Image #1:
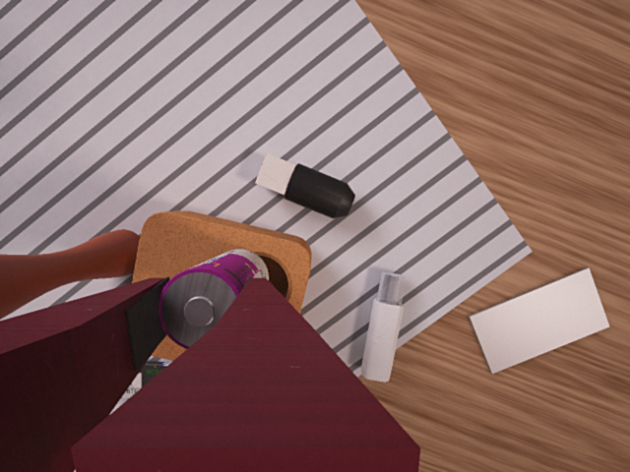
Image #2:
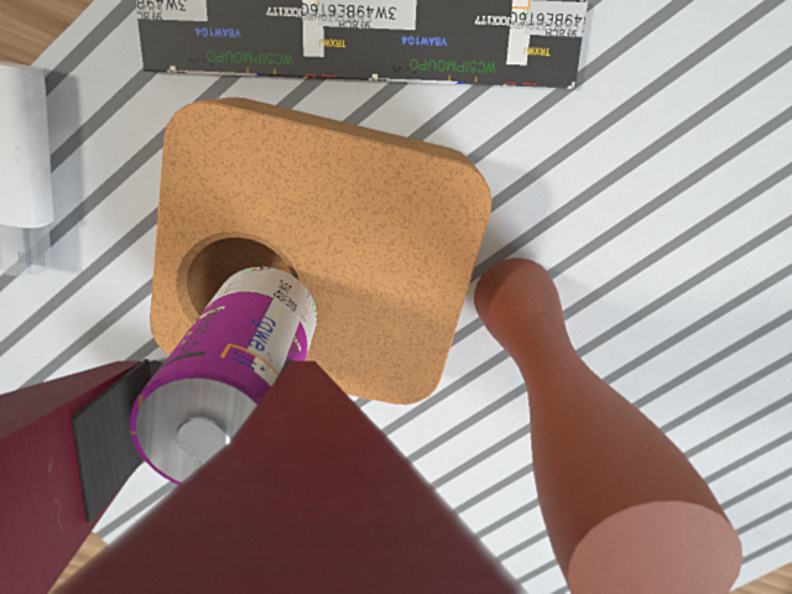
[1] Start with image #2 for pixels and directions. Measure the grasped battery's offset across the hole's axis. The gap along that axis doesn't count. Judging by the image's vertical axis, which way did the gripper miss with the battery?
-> Down
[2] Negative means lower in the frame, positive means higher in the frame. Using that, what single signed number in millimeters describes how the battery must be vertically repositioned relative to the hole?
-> +5 mm
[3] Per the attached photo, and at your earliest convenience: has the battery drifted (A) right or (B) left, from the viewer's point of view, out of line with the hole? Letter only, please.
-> A
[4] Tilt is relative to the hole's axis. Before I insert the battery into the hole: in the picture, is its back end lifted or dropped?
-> Dropped
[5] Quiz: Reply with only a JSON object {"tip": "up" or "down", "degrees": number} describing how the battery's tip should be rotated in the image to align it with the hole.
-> {"tip": "down", "degrees": 2}
